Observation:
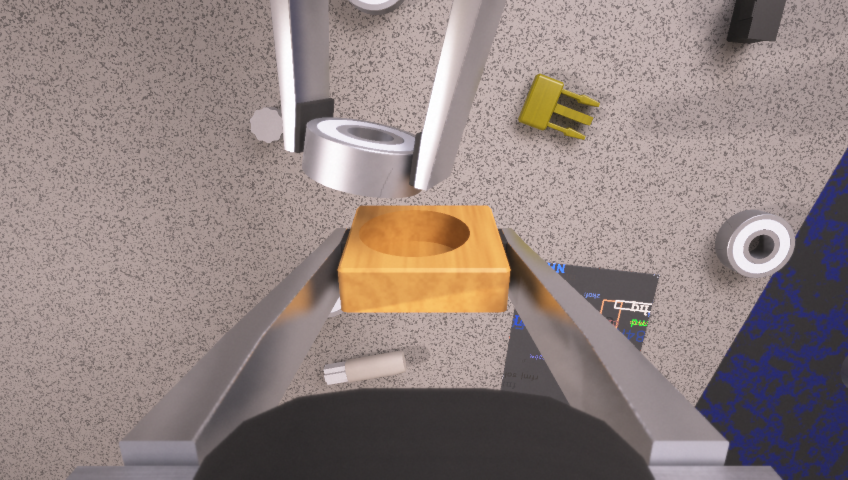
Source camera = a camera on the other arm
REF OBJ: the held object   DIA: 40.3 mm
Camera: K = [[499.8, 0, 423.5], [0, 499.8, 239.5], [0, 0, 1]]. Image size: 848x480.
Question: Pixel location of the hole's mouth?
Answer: (414, 231)

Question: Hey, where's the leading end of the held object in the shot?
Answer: (363, 175)

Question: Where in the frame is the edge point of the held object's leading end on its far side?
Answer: (365, 159)

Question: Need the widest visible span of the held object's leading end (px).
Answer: 123 px

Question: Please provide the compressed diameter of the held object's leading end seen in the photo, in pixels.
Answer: 37 px

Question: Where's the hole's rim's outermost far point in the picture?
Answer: (411, 210)

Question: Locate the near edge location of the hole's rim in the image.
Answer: (417, 256)

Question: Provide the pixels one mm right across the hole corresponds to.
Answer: 2.7

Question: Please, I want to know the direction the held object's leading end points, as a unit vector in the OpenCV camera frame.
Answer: [-0.21, 0.90, 0.39]

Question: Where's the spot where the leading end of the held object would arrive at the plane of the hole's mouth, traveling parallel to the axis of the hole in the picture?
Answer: (367, 239)

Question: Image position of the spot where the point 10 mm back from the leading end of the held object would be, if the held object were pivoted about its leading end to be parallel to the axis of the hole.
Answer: (362, 145)

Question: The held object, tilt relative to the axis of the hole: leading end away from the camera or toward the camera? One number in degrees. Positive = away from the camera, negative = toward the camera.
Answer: -1

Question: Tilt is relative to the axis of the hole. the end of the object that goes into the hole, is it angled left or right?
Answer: left

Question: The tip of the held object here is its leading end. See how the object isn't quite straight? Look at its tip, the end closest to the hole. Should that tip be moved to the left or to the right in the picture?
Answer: Right

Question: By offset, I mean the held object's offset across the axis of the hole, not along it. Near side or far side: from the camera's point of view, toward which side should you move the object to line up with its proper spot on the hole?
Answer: Far side

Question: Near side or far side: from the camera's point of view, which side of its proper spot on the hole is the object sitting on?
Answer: Near side
